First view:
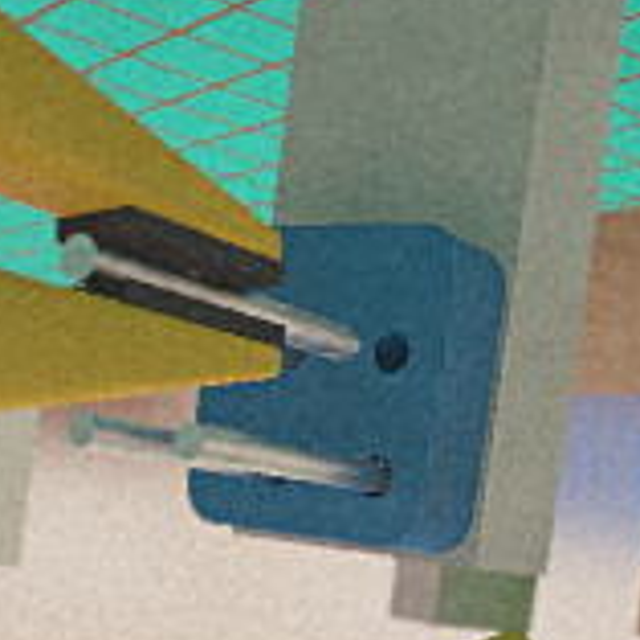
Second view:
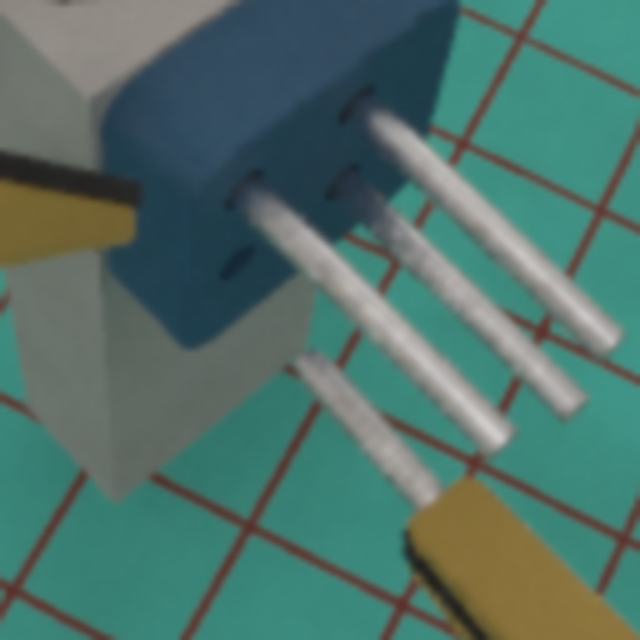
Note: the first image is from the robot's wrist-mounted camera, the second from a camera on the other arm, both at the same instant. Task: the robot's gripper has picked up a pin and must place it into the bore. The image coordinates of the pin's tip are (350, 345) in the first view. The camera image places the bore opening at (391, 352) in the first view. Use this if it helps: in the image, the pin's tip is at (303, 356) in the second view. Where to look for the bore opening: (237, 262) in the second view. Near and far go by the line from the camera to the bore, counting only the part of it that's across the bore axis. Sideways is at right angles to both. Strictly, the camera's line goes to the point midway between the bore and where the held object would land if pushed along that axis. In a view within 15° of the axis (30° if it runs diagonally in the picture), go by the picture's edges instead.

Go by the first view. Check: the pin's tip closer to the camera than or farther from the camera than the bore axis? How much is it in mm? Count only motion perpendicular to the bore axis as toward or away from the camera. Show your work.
The first view: tip at (350, 345), bore at (391, 352)
The second view: tip at (303, 356), bore at (237, 262)
Let g be the gap along the axis, d the offset away from the first view's camera, and s the offset downward in the first view
s ≈ 0.9 mm
In the first view it looks 5.3 mm out along the axis: 0.55 g + 0.83 d = 5.3
In the second view it looks 13.0 mm out along the axis: 0.95 g + 0.18 d - 0.27 s = 13.0
Solving: g = 14.6 mm, d = -3.3 mm
So: 3.3 mm closer
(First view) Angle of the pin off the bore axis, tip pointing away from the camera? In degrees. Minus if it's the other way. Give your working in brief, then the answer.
Tip at (350, 345)
50 mm back along its center line: (95, 263)
If it were straight, that would be at (74, 253)
The difference has a component of 22.8 px closer to the camera
At about 7.22 px/mm, that's 22.8 / 7.22 = 3.2 mm
Its tail end leans asin(3.2 / 50) = 4° that way, so its tip points farther from the camera
So: +4
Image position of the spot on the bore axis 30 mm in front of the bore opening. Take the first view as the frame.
(261, 307)
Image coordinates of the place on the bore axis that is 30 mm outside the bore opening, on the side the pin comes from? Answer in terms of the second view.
(412, 439)
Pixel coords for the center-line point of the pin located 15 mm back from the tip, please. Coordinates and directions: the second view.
(388, 452)
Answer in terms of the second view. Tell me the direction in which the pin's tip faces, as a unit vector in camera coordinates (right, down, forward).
[-0.61, -0.73, 0.31]
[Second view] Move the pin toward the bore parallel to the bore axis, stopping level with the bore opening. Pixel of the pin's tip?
(219, 271)
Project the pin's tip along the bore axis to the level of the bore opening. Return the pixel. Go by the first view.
(408, 365)
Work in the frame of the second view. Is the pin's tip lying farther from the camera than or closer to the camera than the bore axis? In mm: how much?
2.6 mm closer
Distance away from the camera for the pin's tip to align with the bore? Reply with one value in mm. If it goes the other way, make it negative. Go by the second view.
+2.6
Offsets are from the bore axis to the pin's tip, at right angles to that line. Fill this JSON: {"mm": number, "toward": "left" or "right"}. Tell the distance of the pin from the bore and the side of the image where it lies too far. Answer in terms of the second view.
{"mm": 2.3, "toward": "left"}
